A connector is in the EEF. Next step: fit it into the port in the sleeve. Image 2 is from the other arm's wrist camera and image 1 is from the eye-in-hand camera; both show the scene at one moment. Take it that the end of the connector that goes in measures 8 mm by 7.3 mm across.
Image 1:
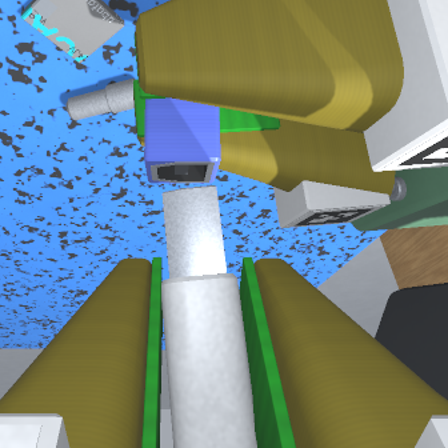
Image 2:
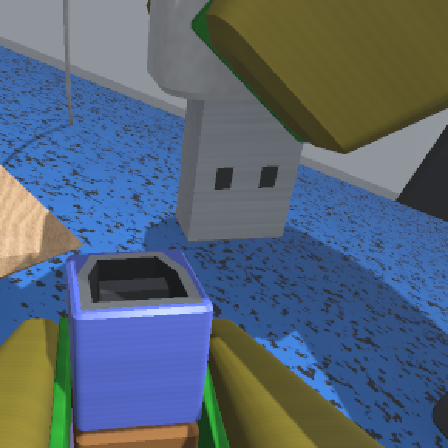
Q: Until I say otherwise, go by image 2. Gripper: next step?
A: Swing the connector's rear end 5° away from the camera, pivoting on its tip. Shift the connector 7.5 mm left and 1.4 mm toward the camera. Then guide it straight in.
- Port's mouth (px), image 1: [181, 173]
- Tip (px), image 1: [188, 195]
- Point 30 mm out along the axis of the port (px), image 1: [182, 370]
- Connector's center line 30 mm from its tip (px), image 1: [211, 425]
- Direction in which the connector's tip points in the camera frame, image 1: [-0.09, -0.96, 0.26]
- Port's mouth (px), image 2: [133, 277]
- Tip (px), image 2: [221, 220]
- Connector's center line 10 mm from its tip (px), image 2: [238, 108]
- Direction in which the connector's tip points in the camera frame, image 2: [0.00, 0.85, 0.53]
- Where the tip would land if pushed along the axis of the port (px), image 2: [215, 276]
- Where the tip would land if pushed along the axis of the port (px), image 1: [187, 156]

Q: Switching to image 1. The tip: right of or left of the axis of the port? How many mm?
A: Right, 0.9 mm
